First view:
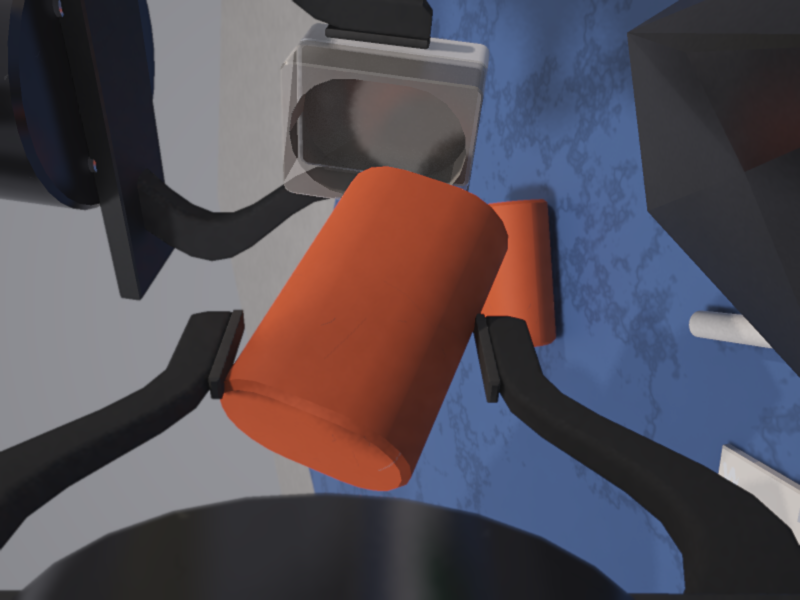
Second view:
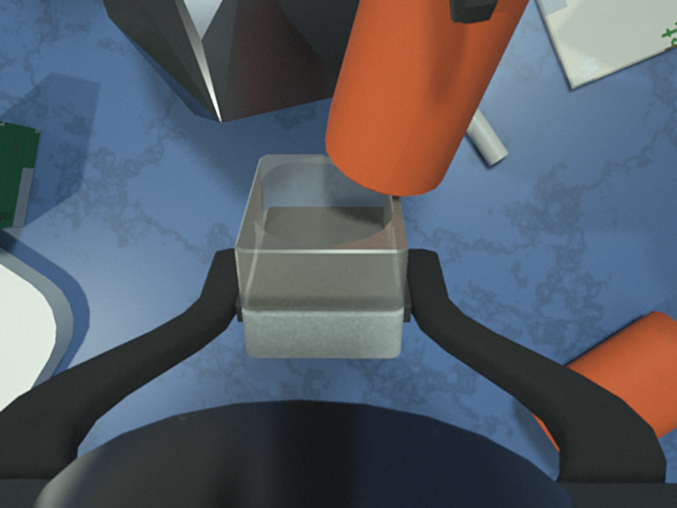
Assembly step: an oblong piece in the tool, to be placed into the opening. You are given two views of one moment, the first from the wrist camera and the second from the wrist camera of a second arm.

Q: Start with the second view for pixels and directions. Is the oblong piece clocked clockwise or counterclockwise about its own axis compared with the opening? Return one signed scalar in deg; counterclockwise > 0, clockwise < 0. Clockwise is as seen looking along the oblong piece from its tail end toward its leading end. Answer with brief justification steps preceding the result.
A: Across its leading end, its midline runs from (332, 129) to (435, 156)
Matched to the opening, that would run from (332, 130) to (435, 154)
So it's rolled about 2° clockwise
Answer: -2

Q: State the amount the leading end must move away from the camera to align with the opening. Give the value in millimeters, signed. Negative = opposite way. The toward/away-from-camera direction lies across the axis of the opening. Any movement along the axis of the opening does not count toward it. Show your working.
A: The second view: leading end at (384, 143), opening at (324, 195)
The first view: leading end at (428, 217), opening at (376, 144)
Let g be the gap along the axis, d the offset away from the second view's camera, and s the offset to the right in the second view
s ≈ 11.4 mm
In the second view it looks 10.2 mm out along the axis: 0.89 g + 0.46 d - 0.03 s = 10.2
In the first view it looks 14.9 mm across the axis (right is positive): 0.97 d + 0.25 s = 14.9
Solving: g = 5.4 mm, d = 12.4 mm
Answer: -12.4

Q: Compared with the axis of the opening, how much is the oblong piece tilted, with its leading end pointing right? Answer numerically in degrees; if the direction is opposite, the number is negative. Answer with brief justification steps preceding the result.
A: Leading end at (384, 143)
20 mm back along its center line: (418, 51)
If it were straight, that would be at (388, 38)
The difference has a component of 28.3 px right
At about 5.63 px/mm, that's 28.3 / 5.63 = 5.0 mm
Its tail end leans asin(5.0 / 20) = 14° that way, so its leading end points left
Answer: -14

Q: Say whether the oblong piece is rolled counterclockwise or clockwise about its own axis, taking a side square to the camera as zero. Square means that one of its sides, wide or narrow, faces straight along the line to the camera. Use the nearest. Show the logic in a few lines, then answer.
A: Across its leading end, its midline runs from (332, 129) to (435, 156)
Square to the camera, that would run from (333, 124) to (435, 161)
So it's rolled about 10° counterclockwise
Answer: counterclockwise

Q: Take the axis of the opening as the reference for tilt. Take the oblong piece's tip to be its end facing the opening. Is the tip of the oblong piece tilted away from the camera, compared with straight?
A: Yes

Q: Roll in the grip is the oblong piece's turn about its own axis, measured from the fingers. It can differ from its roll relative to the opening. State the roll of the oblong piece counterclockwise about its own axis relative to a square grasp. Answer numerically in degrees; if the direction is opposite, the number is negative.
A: -1

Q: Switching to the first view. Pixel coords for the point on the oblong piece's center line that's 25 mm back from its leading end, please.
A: (379, 311)

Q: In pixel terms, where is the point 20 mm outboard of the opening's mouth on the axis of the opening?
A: (356, 195)

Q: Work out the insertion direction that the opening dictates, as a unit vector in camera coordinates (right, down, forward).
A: [0.15, -0.62, 0.77]

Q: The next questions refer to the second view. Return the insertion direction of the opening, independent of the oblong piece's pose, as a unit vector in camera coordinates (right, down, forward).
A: [0.00, 0.84, 0.54]

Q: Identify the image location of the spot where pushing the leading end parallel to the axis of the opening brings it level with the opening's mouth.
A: (383, 167)

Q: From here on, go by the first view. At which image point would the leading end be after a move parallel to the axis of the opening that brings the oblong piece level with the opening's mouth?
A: (431, 204)

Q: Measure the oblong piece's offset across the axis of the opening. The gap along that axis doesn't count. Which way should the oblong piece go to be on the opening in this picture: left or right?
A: left

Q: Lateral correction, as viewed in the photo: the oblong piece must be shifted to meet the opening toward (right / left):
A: Left
